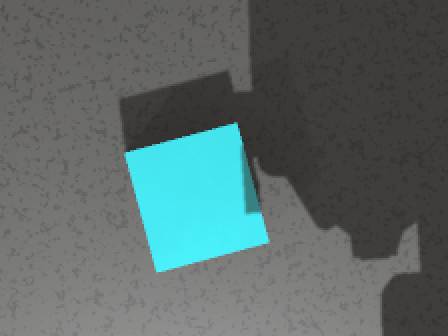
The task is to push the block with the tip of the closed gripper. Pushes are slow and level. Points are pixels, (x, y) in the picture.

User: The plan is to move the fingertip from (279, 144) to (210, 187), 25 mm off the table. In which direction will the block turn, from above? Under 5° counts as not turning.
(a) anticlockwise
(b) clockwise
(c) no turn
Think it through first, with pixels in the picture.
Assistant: In the picture, it goes mostly left.
The center of mass is at (195, 196).
The push's line passes through the center of mass.
Pushing left, through the center of mass, slides it with almost no turn.
Answer: c
